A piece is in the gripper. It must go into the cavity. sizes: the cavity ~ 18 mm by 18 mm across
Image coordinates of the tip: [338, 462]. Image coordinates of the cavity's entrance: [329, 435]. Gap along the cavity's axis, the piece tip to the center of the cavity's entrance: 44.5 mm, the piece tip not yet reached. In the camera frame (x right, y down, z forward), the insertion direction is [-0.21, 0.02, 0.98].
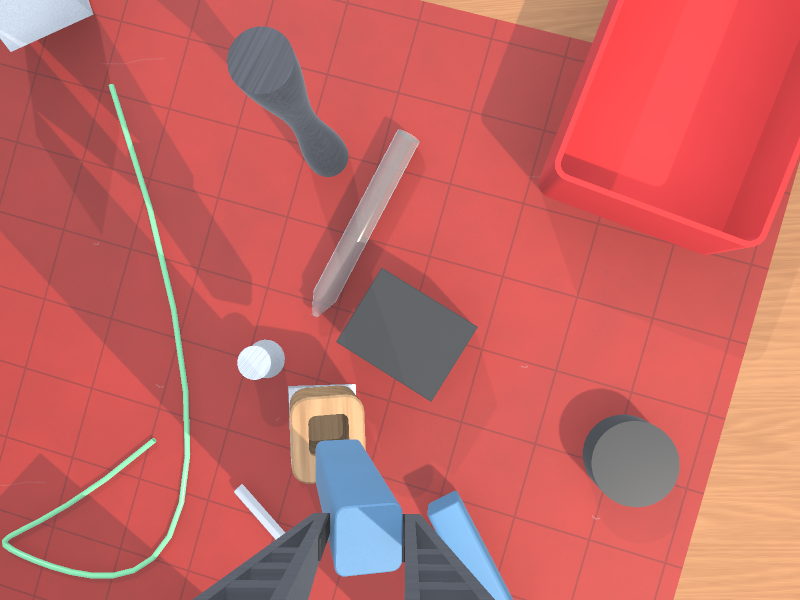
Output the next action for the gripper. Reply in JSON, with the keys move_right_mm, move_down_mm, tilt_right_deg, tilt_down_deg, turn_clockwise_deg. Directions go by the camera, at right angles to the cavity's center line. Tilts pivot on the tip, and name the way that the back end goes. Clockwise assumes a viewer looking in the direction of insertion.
{"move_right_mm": -0.1, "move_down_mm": 0.1, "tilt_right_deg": -1, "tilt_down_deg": 0, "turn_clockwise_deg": -3}
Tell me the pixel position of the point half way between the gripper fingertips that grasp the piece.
[366, 523]
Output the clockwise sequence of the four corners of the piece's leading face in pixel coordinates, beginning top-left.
[315, 440], [361, 438], [361, 484], [315, 487]
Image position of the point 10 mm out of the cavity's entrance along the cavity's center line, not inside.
[330, 440]
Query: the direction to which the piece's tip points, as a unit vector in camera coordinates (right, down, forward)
[-0.23, 0.02, 0.97]
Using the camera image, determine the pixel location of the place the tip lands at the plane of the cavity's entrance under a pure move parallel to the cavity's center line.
[329, 434]
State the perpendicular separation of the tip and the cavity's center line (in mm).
0.2
